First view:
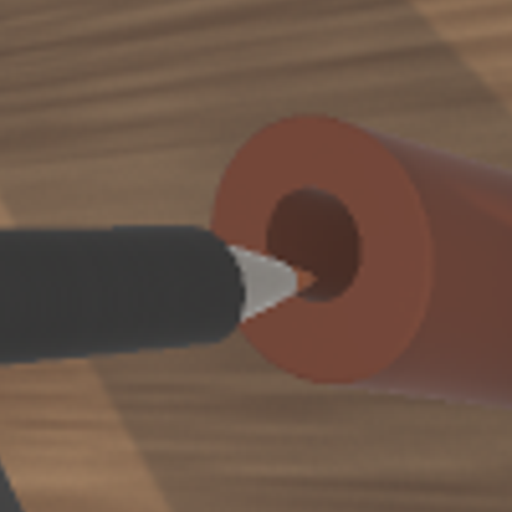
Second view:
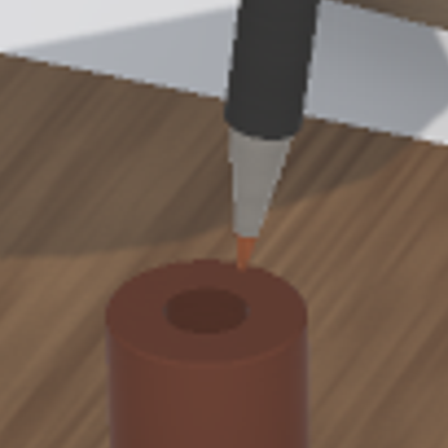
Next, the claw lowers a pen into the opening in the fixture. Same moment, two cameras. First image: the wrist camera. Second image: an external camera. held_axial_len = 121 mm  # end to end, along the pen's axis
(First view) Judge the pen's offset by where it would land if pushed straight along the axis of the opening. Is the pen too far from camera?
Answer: No
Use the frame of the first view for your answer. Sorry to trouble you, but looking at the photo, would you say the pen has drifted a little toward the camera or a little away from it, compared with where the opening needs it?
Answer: toward
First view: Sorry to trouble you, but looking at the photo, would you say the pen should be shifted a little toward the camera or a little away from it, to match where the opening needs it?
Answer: away
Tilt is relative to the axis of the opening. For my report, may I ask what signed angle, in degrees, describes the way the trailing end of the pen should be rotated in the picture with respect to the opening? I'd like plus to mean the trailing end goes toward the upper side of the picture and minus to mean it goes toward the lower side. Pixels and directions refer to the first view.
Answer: +6°
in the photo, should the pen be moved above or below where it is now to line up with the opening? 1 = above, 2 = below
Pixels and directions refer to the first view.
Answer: 1
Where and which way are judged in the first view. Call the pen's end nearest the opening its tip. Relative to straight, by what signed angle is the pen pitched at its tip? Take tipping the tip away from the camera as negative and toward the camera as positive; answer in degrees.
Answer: -5°
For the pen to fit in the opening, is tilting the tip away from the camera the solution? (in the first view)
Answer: No
